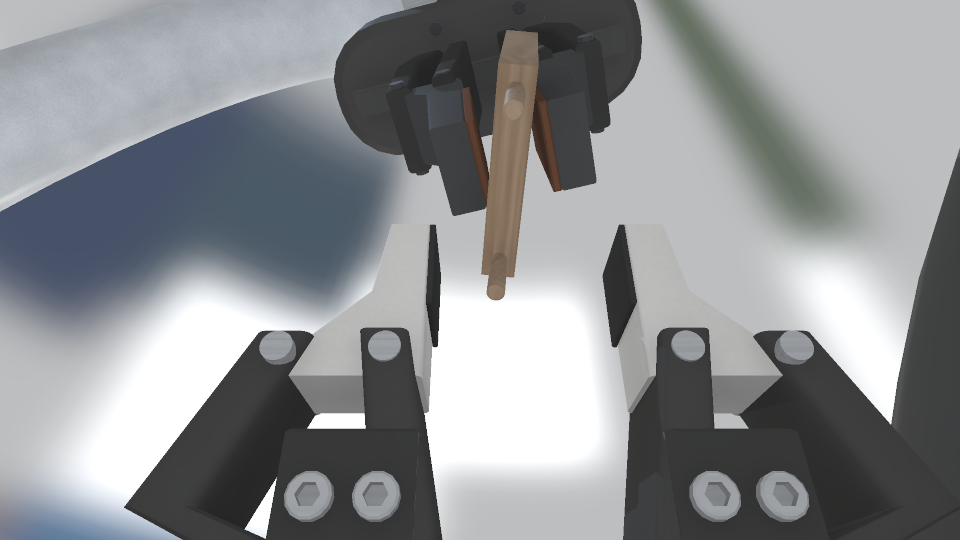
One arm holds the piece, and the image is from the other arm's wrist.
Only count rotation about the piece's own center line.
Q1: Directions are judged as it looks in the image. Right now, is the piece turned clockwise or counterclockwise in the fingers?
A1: clockwise

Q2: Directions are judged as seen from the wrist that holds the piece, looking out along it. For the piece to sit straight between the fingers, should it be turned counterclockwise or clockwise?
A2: clockwise

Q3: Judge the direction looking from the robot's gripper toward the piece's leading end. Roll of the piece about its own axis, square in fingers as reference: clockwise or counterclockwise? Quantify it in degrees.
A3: counterclockwise, 17.0 degrees
